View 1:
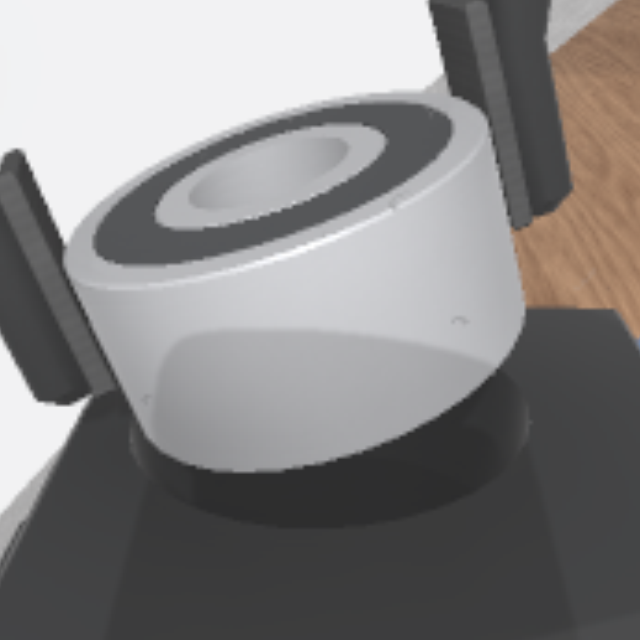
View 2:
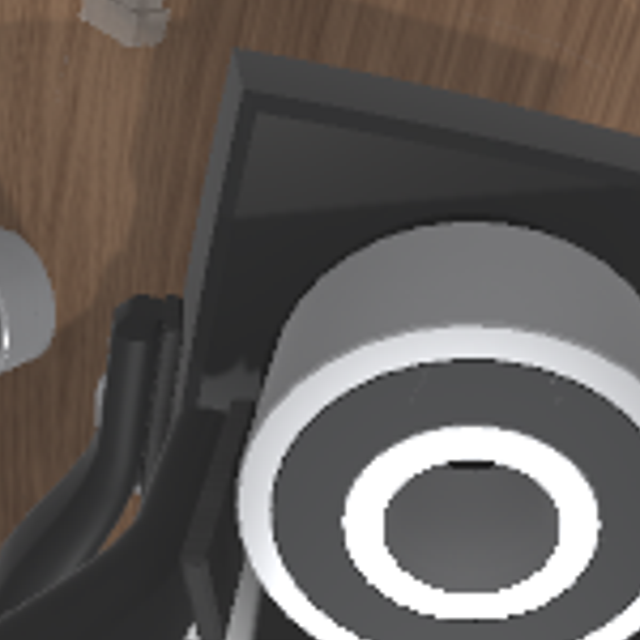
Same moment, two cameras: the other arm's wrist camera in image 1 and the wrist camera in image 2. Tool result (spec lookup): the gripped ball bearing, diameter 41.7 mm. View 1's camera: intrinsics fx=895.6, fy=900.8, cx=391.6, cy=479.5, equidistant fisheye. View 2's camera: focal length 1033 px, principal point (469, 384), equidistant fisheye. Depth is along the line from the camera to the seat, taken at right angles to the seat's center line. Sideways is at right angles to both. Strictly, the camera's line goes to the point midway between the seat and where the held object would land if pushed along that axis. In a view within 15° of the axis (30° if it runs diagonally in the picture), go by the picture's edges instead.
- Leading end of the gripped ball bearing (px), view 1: (324, 337)
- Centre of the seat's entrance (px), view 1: (328, 408)
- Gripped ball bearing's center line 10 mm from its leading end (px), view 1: (295, 253)
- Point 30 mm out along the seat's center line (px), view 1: (317, 121)
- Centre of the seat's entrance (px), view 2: (451, 393)
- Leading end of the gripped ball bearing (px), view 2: (471, 409)
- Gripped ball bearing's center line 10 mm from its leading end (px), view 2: (471, 468)
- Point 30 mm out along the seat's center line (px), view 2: (535, 571)
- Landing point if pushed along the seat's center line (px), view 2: (454, 375)
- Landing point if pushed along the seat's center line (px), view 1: (327, 397)
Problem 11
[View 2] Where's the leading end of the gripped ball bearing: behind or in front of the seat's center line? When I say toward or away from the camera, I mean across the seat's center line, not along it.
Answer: In front
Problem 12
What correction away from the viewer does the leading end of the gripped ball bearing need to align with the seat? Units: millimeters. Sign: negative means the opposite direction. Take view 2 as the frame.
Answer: 2
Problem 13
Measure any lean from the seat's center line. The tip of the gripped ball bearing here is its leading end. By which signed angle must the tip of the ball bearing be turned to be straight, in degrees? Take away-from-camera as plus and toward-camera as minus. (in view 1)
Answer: -5°
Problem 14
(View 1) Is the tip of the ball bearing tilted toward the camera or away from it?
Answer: away
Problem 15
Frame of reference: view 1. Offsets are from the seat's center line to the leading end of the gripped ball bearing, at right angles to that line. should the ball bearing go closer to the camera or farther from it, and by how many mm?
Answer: closer to the camera, 2 mm
